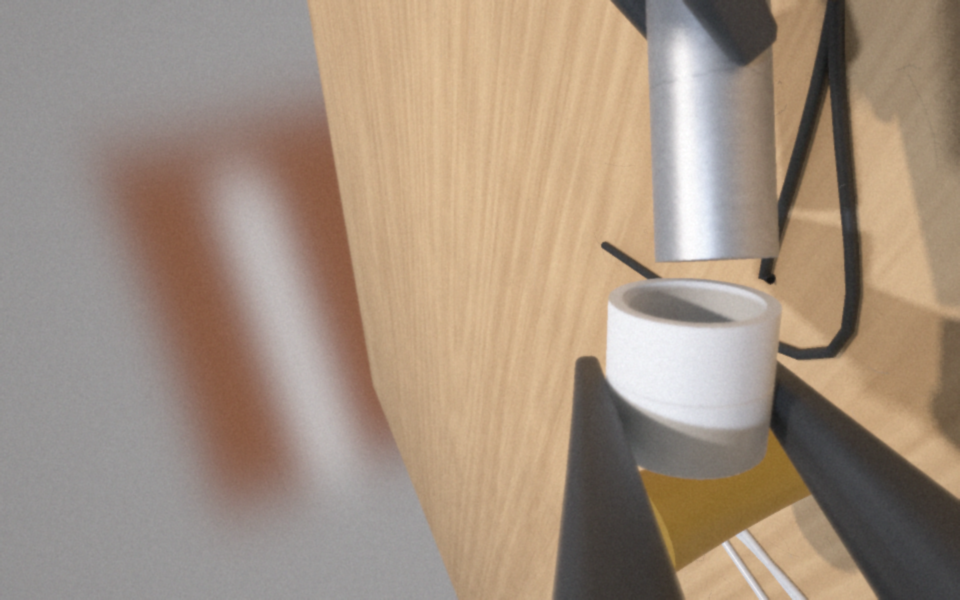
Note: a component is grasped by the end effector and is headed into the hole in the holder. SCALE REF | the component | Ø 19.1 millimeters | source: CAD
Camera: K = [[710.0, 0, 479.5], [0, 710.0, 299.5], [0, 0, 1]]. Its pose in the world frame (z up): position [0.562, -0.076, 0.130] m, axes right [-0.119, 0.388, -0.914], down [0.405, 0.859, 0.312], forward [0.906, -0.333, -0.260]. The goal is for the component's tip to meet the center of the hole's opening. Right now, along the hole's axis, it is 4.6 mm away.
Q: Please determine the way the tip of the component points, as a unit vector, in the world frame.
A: [0.42, 0.87, 0.27]
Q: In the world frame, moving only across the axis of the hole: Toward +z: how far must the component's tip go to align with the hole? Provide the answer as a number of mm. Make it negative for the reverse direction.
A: 7.4
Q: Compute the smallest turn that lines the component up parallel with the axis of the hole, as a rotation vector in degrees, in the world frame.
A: [-1, 6, -15]
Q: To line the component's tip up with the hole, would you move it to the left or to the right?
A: Left
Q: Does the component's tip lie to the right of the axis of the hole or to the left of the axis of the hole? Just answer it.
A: Right
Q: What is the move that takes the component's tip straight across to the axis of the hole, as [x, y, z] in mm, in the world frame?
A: [-4.6, 2.1, 7.4]
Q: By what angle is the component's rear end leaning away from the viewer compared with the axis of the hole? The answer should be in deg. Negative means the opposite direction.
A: 15
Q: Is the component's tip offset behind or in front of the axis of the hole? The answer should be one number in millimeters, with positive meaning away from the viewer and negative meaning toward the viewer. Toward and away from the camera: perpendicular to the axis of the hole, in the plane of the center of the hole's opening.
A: 8.5
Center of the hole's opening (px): (692, 300)
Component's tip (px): (715, 259)
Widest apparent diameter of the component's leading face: 124 px
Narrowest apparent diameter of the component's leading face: 3 px
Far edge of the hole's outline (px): (694, 283)
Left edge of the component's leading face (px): (655, 262)
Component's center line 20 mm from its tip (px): (711, 136)
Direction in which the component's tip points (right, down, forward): [0.04, 1.00, 0.02]
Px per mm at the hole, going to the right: 6.7
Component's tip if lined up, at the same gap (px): (694, 271)
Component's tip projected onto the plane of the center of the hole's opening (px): (713, 286)
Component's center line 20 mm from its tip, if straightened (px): (725, 133)
